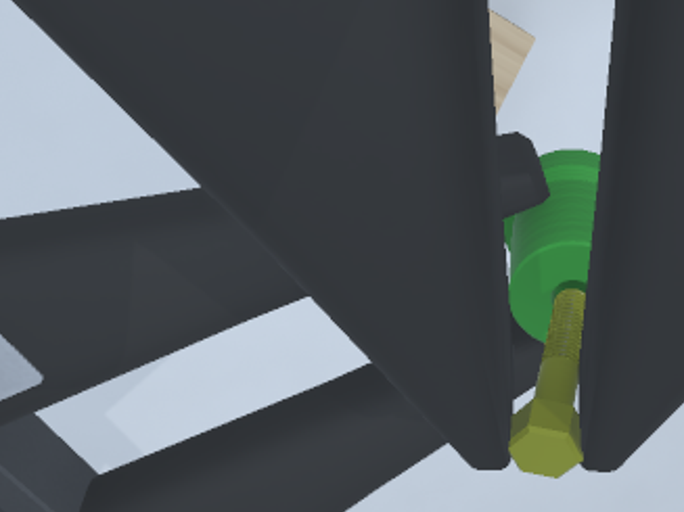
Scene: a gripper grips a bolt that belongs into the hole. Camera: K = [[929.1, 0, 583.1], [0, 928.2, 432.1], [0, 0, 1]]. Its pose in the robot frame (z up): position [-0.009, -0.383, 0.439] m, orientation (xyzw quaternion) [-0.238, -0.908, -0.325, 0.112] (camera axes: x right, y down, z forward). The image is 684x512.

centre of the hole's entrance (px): (573, 298)
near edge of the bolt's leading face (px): (572, 288)
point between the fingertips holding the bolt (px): (545, 413)
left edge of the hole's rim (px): (550, 299)
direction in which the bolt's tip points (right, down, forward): [0.12, -0.72, 0.68]
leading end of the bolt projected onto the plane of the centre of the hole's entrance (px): (573, 290)

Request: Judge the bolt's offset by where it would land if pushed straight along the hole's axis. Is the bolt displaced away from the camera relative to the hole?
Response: No

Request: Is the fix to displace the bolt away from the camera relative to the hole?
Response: Yes

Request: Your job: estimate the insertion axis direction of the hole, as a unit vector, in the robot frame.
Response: [-0.36, 0.00, -0.93]

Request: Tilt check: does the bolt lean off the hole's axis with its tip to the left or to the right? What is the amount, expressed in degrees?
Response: 7.9 deg right

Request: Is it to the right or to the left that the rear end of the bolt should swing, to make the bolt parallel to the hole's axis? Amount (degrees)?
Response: 7.9 deg right

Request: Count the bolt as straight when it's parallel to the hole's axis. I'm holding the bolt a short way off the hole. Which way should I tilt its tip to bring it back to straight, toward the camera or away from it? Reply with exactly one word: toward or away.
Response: away

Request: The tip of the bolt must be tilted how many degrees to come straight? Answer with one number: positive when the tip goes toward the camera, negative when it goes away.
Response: -3.5°
